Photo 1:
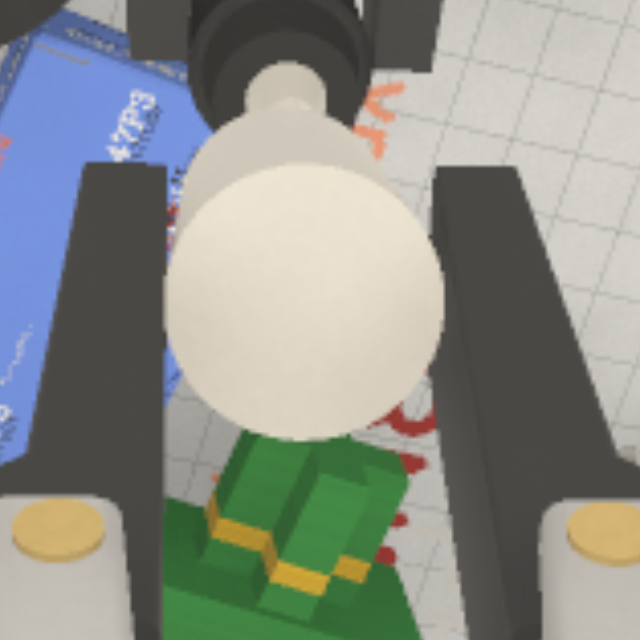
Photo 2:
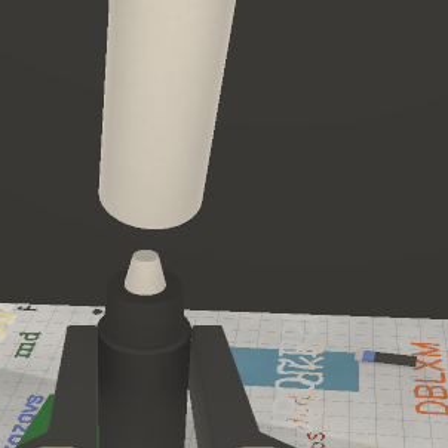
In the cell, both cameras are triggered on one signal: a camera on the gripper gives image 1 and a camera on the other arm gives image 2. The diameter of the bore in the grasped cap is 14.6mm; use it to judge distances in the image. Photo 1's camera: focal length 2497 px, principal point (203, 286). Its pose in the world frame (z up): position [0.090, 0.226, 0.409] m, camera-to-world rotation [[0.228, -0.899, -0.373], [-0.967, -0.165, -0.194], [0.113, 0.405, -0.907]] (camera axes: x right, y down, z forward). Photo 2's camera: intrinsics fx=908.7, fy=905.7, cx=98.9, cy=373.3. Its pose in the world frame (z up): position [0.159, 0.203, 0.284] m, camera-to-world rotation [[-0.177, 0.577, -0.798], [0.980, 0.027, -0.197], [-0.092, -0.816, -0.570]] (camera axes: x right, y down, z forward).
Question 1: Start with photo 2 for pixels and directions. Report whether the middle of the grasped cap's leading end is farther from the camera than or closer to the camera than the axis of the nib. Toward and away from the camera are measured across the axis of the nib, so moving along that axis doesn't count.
Farther

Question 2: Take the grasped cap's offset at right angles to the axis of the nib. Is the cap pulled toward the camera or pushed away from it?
pushed

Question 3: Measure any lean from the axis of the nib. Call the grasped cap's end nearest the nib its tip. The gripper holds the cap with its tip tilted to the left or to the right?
The tip is tilted to the left.

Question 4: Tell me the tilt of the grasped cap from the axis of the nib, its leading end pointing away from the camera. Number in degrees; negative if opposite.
14

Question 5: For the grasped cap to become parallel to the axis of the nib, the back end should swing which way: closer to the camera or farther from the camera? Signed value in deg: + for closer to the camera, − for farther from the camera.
-14

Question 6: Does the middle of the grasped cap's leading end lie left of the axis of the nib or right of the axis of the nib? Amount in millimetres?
0.5 mm right

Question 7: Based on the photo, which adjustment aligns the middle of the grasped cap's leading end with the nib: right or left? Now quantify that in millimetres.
0.5 mm left
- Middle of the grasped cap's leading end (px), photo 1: (283, 209)
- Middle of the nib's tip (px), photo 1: (290, 121)
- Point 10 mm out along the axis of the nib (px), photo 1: (298, 161)
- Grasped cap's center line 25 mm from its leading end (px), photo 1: (291, 246)
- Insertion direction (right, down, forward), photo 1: [-0.03, -0.38, 0.92]
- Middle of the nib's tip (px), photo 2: (145, 255)
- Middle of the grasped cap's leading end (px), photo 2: (150, 195)
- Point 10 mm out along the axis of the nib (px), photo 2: (146, 200)
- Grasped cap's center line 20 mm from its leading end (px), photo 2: (162, 89)
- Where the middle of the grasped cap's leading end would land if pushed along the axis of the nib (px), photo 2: (149, 242)
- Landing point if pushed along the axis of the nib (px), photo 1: (277, 174)

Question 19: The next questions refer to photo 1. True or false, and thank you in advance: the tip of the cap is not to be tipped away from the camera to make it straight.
True

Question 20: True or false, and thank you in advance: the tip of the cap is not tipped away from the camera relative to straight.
False

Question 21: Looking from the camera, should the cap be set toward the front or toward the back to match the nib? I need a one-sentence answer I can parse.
It should be set toward the front.

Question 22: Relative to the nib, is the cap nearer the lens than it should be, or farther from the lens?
Farther
